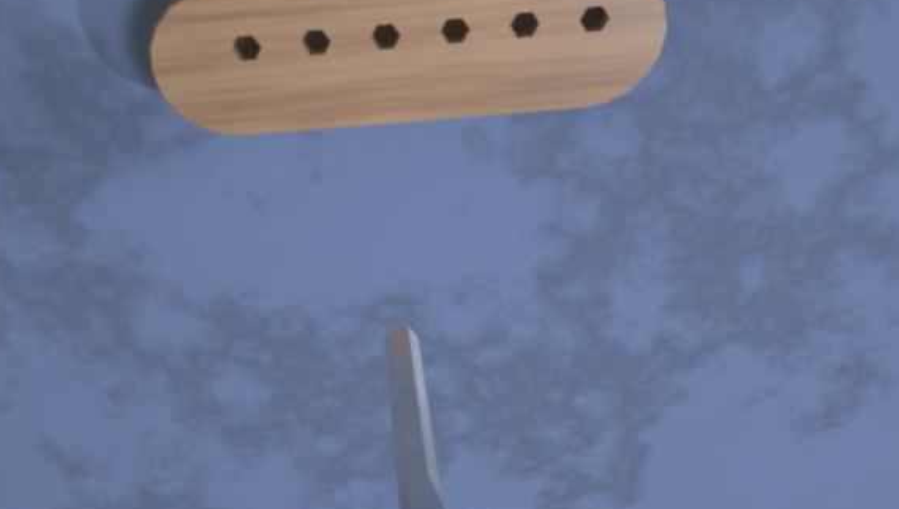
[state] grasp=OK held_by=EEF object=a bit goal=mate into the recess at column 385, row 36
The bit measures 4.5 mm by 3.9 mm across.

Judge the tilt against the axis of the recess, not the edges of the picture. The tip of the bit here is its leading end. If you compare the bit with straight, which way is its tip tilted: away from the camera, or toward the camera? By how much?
Away from the camera, 2 degrees
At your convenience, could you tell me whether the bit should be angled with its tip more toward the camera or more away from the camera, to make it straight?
Toward
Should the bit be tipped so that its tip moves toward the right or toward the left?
Its tip should move toward the right.
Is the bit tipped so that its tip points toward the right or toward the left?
Its tip points toward the left.
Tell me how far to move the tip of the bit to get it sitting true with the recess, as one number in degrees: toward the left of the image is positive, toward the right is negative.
-2°
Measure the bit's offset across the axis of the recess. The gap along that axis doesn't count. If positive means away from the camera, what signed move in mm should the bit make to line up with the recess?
-27.0 mm
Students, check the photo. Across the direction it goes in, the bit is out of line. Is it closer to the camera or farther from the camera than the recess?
Farther
